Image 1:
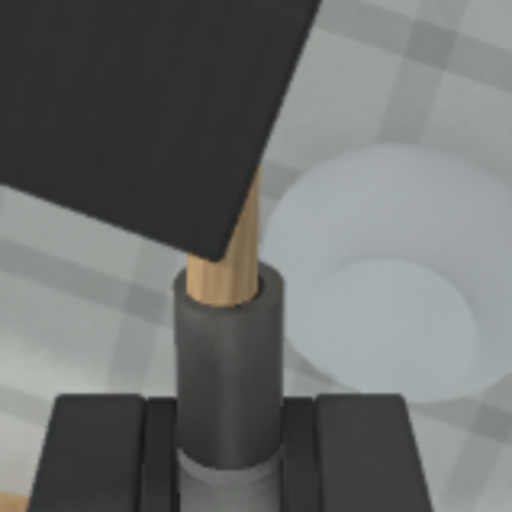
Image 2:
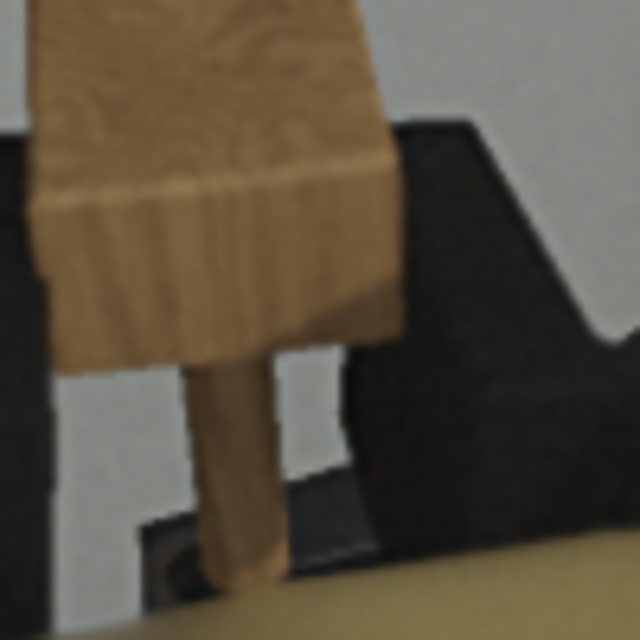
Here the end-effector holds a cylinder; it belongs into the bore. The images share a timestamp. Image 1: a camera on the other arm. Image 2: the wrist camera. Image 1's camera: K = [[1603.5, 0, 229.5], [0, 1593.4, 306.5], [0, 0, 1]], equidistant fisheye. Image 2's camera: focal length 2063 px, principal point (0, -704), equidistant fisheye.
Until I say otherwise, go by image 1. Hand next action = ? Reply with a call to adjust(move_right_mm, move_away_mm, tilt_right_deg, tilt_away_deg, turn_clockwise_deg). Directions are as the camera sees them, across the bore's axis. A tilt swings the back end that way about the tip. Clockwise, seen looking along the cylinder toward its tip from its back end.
adjust(0.5, 2.1, -1, -4, 0)
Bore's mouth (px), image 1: (228, 285)
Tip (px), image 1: (221, 288)
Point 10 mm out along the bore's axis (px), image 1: (228, 170)
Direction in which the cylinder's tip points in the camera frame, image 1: [-0.02, 0.86, 0.50]
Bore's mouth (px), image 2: (210, 576)
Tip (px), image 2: (246, 563)
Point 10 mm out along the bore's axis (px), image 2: (211, 477)
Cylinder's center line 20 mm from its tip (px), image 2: (226, 351)
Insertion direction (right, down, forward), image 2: [0.05, 0.95, 0.30]
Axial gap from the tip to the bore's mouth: 1.2 mm
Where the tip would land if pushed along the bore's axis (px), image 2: (245, 574)
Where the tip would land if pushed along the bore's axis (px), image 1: (221, 301)
